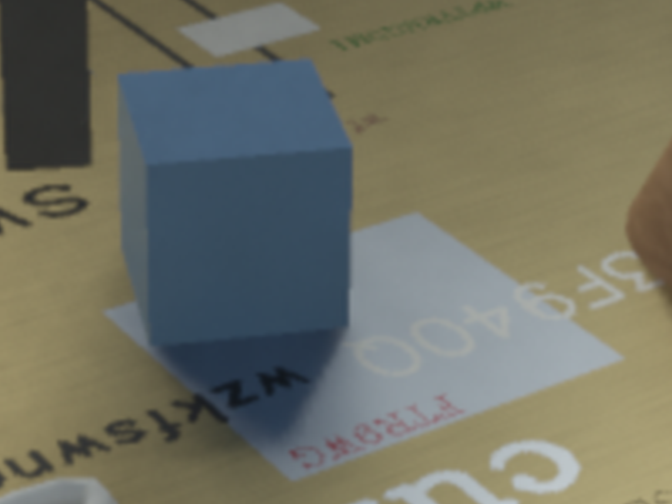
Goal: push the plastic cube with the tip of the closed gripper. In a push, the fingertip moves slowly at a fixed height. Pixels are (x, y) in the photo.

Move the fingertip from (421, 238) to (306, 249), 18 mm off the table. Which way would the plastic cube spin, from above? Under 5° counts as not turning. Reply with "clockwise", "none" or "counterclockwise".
clockwise
